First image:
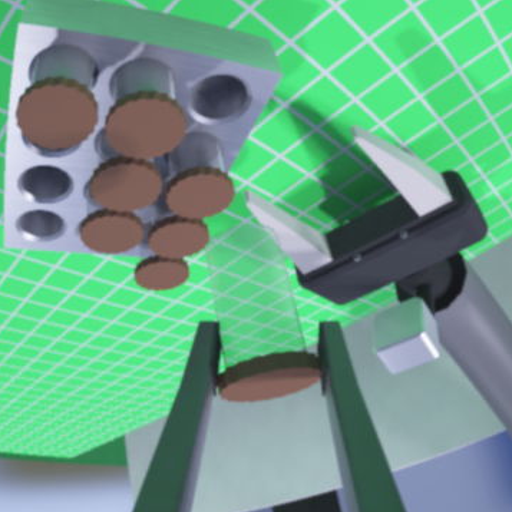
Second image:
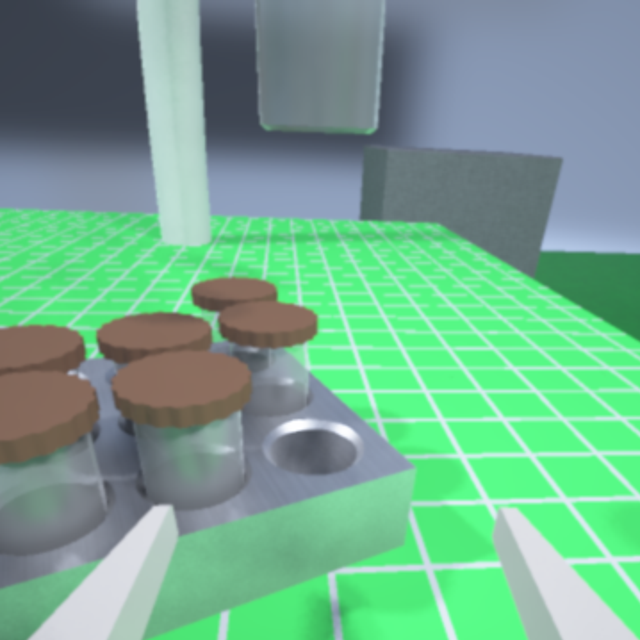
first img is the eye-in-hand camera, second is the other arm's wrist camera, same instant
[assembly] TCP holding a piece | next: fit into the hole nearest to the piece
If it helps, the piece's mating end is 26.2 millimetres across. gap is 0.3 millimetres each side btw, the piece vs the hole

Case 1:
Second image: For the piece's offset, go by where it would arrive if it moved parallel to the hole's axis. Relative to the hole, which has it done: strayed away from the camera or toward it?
away
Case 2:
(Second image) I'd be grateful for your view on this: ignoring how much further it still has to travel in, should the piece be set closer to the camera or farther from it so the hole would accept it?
closer
